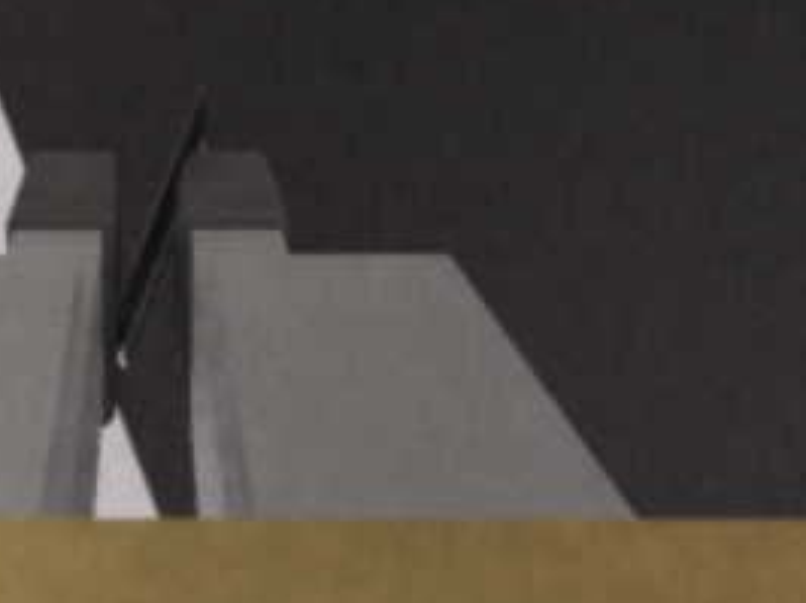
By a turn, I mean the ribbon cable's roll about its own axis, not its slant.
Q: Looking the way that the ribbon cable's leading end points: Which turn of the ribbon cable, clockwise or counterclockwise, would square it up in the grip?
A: Counterclockwise

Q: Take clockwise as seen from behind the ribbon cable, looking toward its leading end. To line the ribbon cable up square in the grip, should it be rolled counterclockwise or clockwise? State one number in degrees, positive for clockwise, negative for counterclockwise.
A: -21

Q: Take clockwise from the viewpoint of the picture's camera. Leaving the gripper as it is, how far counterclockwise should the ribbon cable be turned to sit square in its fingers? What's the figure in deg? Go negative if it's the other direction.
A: 21
